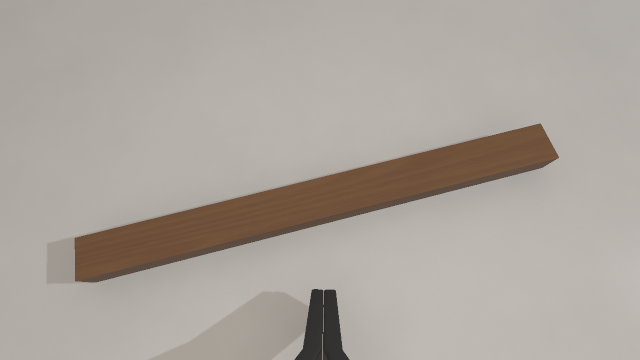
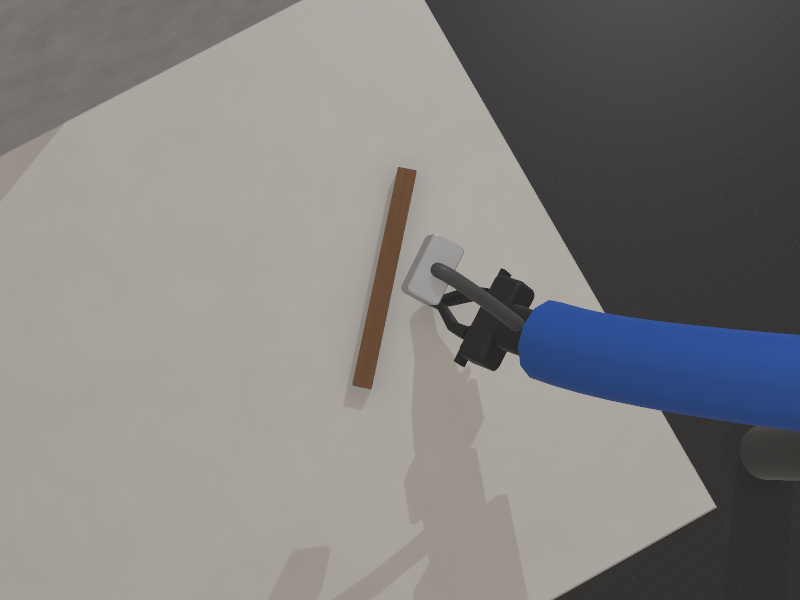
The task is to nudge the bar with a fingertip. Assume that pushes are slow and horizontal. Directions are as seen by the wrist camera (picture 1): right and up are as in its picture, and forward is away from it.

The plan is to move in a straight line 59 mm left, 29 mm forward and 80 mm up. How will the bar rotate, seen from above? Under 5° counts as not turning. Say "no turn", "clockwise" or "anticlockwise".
clockwise
